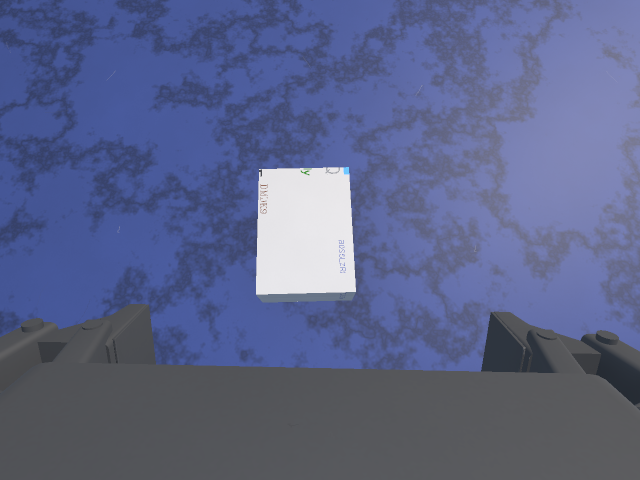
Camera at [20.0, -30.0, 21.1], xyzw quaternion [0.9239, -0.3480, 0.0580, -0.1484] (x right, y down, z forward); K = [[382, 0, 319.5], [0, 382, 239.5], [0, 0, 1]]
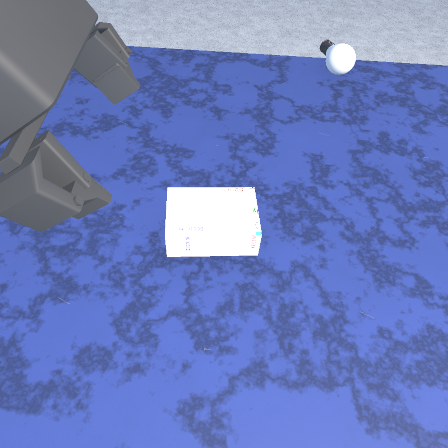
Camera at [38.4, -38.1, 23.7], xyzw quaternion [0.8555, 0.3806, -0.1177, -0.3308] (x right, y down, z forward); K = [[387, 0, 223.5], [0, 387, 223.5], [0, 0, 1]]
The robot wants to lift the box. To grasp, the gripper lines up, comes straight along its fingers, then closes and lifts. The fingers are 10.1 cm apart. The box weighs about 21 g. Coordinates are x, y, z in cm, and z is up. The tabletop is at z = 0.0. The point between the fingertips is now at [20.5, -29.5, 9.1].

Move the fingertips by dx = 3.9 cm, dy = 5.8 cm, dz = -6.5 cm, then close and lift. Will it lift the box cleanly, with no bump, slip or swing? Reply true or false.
true

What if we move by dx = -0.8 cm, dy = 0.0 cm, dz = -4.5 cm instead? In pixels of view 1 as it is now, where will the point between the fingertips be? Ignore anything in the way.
[304, 361]

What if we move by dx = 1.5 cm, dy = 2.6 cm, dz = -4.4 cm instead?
[306, 279]
